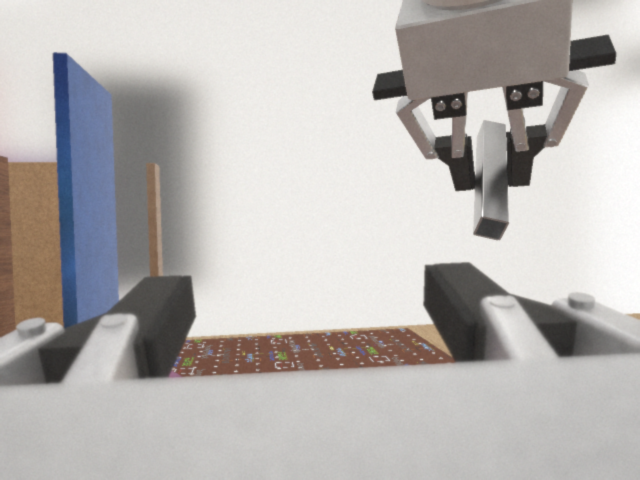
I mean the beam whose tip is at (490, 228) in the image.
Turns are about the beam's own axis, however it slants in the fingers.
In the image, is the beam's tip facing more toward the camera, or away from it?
toward
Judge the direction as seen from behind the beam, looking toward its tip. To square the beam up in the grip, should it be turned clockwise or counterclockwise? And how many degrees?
21 deg clockwise
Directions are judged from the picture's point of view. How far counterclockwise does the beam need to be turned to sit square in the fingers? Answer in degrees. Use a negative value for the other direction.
+21
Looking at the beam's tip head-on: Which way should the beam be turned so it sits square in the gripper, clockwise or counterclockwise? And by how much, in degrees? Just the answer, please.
21 deg counterclockwise
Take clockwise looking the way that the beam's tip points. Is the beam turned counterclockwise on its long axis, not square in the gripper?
yes
